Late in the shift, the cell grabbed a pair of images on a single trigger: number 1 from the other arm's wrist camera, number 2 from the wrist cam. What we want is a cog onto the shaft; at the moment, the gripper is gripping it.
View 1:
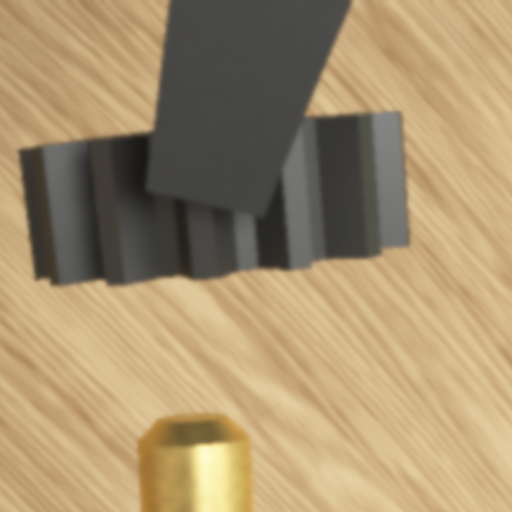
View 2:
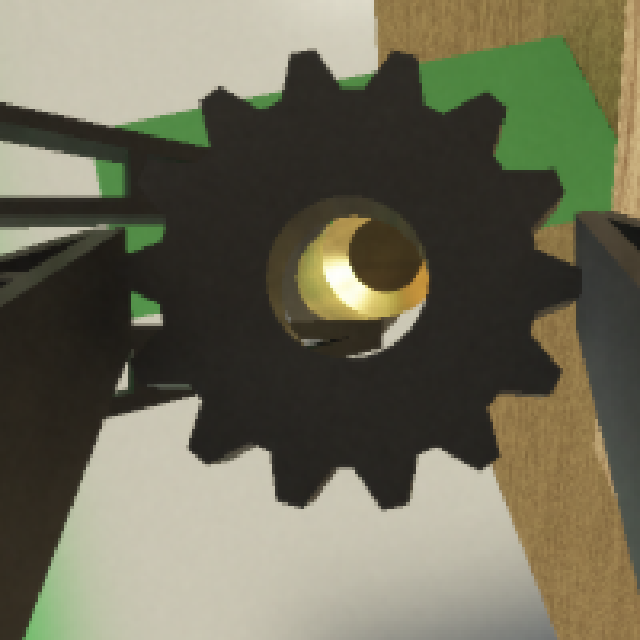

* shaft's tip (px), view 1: (192, 417)
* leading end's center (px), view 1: (222, 254)
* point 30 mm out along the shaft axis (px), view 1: (179, 90)
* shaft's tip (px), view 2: (385, 254)
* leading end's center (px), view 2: (355, 290)
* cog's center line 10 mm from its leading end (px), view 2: (348, 278)
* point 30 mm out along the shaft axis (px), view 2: (429, 232)
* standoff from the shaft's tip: 14.7 mm
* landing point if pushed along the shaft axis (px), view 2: (341, 295)
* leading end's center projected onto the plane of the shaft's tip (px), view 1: (228, 420)

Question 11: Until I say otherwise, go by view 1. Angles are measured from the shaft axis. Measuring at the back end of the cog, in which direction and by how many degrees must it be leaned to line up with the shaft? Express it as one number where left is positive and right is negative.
-3°

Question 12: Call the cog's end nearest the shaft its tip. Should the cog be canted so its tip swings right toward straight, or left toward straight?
Left

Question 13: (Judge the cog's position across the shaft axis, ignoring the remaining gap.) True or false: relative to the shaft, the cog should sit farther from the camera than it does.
True

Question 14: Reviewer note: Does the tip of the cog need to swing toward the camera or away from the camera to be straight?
The tip needs to swing 7° toward the camera.

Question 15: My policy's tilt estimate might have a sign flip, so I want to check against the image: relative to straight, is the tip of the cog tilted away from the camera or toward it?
The tip is tilted away from the camera.

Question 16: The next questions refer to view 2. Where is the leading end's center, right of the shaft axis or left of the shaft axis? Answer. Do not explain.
left

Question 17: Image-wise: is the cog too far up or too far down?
Too far down

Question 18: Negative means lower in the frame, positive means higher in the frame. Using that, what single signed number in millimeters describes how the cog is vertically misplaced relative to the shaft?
-3.5 mm
